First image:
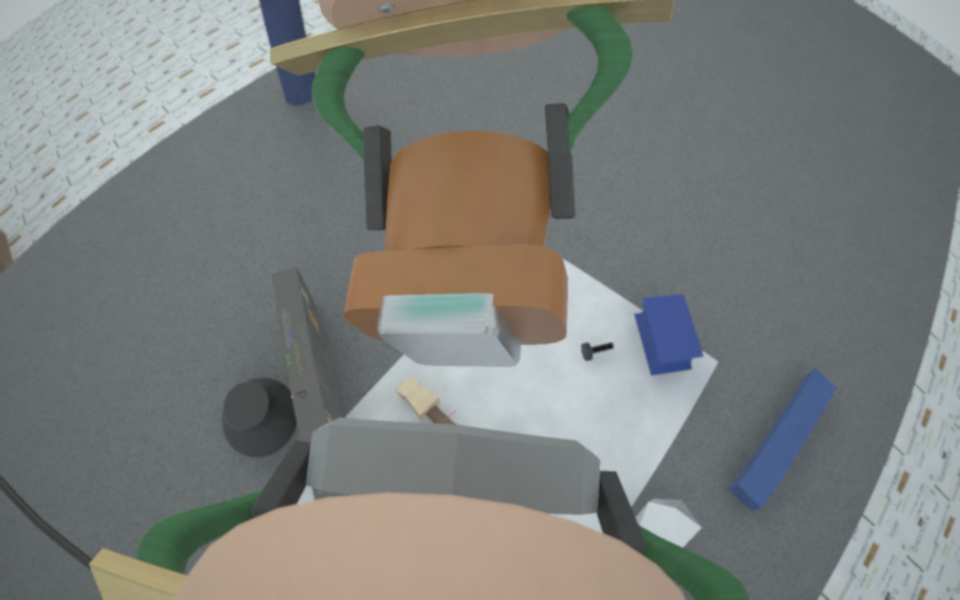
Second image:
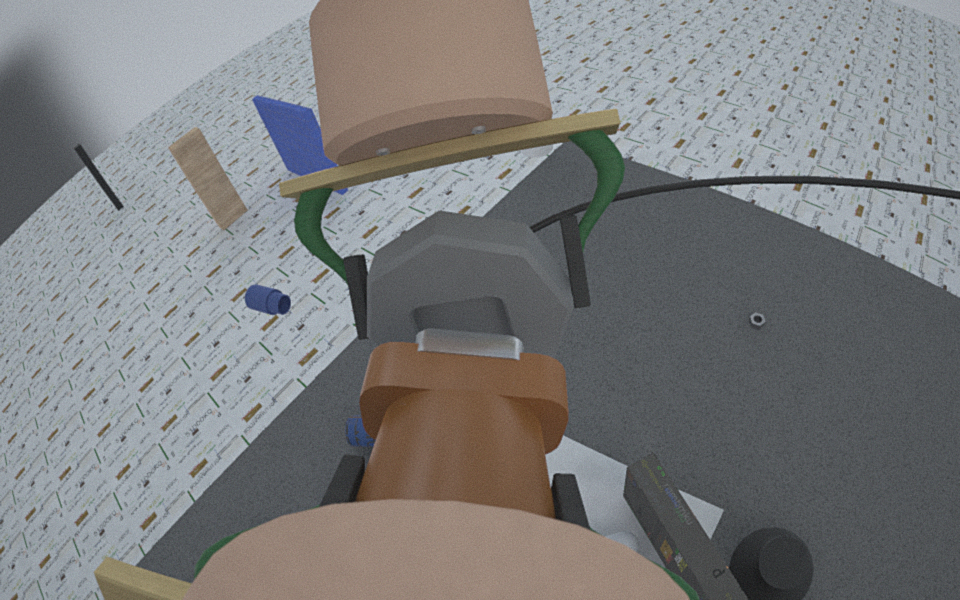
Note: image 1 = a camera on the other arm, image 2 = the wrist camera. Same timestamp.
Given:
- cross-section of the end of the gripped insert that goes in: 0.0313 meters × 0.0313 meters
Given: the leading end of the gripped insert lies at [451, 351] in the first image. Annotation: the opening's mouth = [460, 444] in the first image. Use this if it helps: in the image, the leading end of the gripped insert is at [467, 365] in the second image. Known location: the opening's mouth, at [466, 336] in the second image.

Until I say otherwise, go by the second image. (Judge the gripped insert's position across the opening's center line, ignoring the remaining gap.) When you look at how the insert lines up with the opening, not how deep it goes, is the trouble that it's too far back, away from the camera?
No

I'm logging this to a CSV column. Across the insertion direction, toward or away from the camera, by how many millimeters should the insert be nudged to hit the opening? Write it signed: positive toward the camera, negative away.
-10.8

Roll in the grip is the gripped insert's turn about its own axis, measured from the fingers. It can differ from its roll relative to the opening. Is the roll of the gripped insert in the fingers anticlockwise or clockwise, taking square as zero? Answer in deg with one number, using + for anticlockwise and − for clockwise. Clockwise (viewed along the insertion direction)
0

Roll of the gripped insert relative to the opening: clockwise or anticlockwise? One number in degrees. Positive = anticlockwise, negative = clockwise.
-18

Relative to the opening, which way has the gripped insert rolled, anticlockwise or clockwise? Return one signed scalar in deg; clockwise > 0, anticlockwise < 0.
18

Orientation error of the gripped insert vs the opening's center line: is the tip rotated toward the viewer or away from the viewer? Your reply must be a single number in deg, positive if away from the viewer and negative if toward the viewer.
0

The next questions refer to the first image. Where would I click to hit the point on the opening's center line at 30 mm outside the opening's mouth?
[470, 338]

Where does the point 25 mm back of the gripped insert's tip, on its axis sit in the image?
[460, 264]

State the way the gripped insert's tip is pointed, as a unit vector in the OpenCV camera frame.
[-0.08, 0.93, -0.36]

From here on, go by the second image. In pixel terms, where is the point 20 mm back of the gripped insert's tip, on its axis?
[463, 418]

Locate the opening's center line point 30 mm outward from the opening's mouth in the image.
[459, 404]

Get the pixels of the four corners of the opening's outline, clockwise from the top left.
[408, 310], [500, 296], [519, 360], [436, 371]

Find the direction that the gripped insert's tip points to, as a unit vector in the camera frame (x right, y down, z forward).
[0.05, -0.67, 0.75]

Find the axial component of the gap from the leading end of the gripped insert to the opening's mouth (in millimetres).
22.9

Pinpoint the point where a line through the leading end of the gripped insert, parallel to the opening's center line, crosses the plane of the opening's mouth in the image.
[472, 315]

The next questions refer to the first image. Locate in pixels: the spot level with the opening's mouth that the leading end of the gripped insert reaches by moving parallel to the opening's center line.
[442, 439]

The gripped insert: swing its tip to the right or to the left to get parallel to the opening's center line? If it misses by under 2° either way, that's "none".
none
